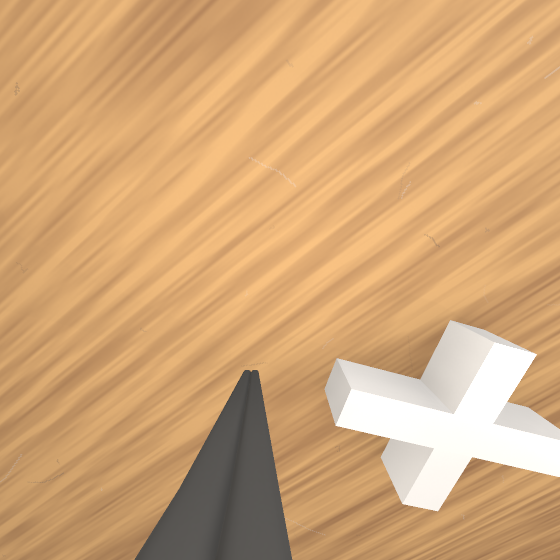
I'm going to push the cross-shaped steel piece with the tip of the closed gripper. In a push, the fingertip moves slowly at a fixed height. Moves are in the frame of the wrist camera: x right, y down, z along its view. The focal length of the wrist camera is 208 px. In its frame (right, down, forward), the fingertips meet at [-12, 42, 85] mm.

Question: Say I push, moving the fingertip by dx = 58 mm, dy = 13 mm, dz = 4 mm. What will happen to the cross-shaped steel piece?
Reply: It slides along with almost no turn.

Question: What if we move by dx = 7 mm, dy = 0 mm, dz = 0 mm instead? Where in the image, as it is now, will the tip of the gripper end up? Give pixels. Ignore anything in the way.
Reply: [269, 382]
